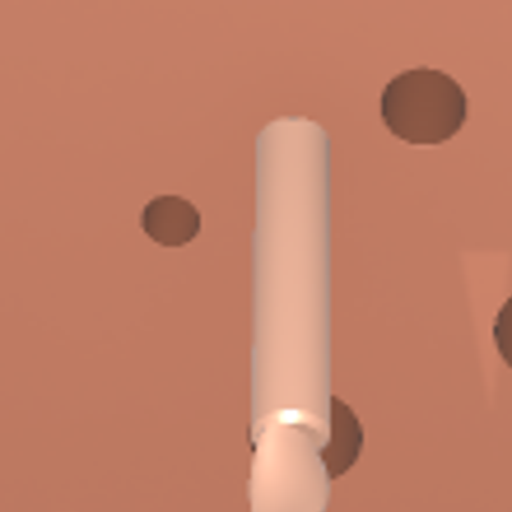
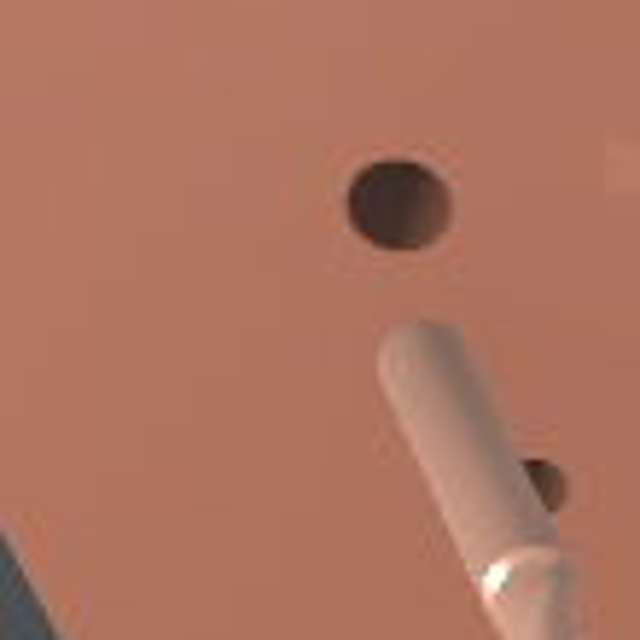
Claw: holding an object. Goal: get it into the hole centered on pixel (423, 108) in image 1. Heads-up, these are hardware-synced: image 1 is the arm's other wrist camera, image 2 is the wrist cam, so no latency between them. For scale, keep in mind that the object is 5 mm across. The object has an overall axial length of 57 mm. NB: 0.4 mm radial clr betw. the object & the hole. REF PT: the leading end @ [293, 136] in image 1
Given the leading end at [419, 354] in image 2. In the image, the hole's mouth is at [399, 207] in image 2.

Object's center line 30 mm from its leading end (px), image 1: [290, 498]
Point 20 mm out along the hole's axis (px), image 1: [409, 251]
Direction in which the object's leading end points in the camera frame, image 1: [-0.07, -0.71, 0.70]
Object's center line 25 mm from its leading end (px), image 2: [529, 586]
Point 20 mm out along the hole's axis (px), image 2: [340, 397]
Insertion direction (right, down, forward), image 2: [-0.02, -0.42, 0.91]
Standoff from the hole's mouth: 0.9 mm
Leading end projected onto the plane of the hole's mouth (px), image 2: [421, 346]
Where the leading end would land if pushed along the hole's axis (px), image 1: [294, 131]

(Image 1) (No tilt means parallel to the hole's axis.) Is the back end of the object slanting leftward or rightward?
It slants rightward.

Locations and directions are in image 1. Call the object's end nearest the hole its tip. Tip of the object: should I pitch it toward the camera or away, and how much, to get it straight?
Away, 20°

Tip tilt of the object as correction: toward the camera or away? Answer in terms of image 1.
As correction, the tip should be tilted 20° away from the camera.

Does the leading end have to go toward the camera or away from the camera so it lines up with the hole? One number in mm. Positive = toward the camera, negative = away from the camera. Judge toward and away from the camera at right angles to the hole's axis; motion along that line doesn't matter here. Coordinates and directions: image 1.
3.1

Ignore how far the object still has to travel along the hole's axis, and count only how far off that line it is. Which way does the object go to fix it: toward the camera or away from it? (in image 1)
Toward the camera, 3.1 mm.
